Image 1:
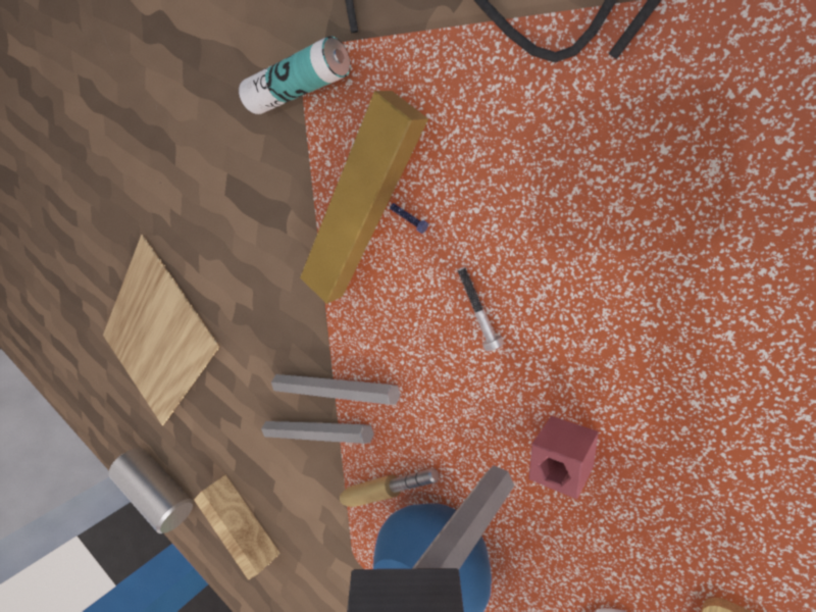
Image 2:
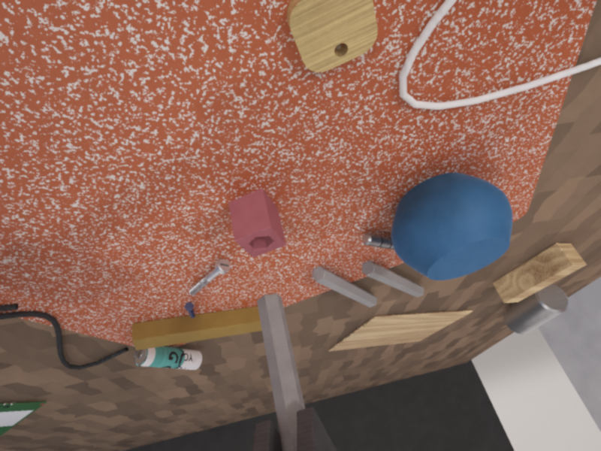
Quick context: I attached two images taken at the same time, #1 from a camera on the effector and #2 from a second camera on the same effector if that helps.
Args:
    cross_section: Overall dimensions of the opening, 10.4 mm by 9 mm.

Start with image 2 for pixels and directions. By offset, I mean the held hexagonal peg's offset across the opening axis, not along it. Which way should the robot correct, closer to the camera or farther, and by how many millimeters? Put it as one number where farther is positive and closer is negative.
-12.5 mm
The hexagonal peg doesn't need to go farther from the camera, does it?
No, it doesn't.
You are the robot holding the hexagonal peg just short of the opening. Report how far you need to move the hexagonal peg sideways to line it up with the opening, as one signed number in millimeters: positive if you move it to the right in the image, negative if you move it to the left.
+1.3 mm
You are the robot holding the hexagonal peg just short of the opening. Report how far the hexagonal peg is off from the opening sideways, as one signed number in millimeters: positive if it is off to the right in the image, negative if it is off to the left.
-1.3 mm
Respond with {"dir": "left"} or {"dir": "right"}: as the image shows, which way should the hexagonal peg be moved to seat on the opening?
{"dir": "right"}
